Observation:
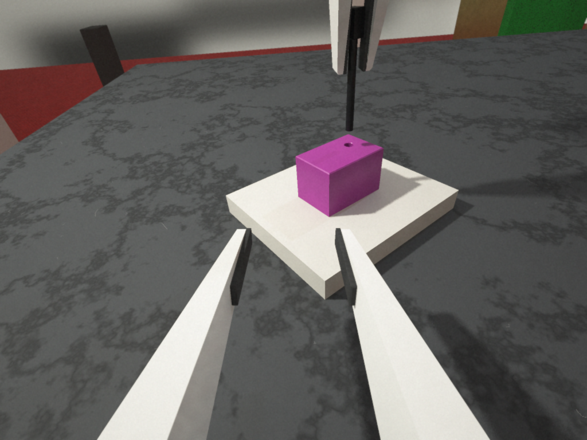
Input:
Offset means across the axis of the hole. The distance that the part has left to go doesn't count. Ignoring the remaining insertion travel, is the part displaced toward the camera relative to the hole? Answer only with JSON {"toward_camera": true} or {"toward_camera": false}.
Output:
{"toward_camera": true}
